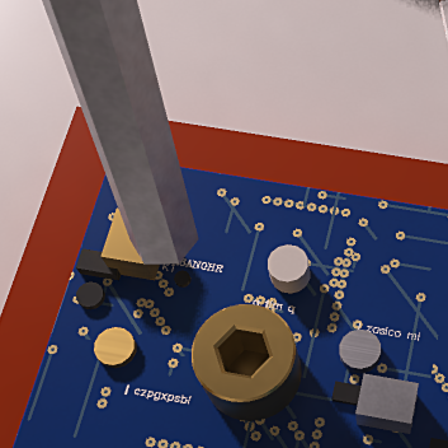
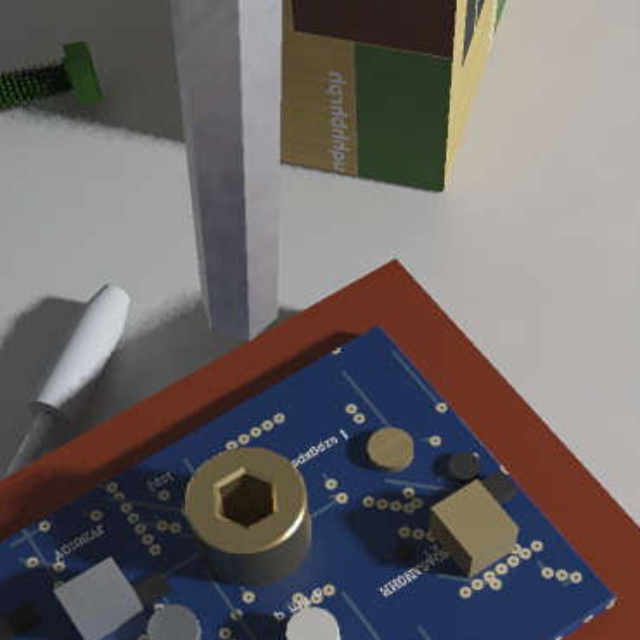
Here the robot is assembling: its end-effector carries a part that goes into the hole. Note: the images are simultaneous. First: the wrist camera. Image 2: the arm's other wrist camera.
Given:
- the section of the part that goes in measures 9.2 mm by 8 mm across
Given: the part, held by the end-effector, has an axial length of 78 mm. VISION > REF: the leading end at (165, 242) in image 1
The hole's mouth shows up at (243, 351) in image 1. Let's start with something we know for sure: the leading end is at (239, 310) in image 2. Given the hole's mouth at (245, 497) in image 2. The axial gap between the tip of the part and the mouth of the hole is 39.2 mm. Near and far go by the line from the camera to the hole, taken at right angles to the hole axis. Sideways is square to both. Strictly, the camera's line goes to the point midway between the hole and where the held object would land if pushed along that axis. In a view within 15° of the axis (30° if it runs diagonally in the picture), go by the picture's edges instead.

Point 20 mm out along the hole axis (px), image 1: (223, 305)
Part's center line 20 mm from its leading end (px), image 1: (131, 135)
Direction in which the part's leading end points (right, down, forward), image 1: [-0.01, 0.50, 0.87]
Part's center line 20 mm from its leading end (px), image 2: (234, 200)
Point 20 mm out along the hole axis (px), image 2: (227, 422)
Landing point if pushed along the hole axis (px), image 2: (271, 481)
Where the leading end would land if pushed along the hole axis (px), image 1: (216, 347)
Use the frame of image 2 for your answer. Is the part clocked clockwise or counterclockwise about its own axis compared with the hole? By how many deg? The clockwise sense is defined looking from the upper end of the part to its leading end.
12.3 degrees counterclockwise
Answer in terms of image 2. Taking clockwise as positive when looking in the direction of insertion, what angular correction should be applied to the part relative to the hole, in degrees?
12.3°
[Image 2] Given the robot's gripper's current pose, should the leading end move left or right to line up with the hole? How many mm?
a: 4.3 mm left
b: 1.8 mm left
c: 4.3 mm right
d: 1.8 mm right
a
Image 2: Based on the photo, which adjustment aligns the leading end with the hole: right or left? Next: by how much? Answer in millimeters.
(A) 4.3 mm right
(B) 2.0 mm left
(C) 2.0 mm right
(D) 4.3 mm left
D
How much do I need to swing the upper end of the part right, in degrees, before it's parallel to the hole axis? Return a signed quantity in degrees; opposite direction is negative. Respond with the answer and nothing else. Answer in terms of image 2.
-4.0
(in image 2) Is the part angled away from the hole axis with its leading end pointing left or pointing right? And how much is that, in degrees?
4.0 degrees left
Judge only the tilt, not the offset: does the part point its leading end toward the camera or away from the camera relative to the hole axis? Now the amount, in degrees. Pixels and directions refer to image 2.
8.7 degrees away
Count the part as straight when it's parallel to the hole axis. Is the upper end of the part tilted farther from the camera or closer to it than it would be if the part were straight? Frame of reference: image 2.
closer
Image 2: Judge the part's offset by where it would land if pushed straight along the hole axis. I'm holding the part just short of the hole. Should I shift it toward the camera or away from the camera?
I should shift it toward the camera.
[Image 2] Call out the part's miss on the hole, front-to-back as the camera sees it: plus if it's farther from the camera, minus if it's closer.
+1.9 mm
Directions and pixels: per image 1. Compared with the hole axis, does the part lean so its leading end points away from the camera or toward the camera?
Toward
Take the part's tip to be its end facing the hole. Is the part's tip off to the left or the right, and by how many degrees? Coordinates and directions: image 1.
The left, 5.3°
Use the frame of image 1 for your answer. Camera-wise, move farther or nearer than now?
Nearer
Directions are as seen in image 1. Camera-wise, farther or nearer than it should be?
Farther
